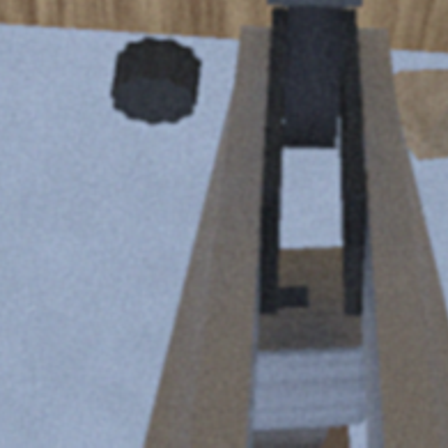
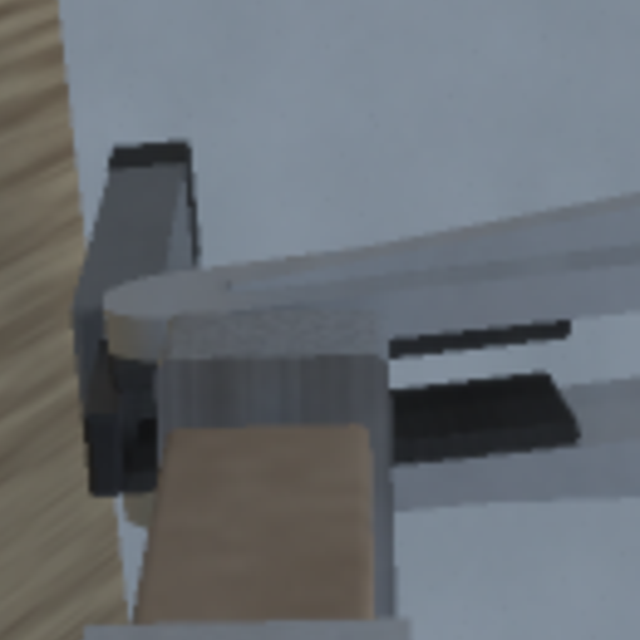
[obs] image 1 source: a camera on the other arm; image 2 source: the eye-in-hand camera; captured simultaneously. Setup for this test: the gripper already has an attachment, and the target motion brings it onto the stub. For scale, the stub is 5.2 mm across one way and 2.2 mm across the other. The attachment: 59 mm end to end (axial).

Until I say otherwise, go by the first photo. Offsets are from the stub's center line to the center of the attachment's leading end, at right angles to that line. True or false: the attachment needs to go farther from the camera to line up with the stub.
True

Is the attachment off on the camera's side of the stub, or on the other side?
the camera's side

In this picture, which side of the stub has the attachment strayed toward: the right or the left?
It has strayed toward the left.

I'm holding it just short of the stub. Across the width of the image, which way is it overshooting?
To the left.
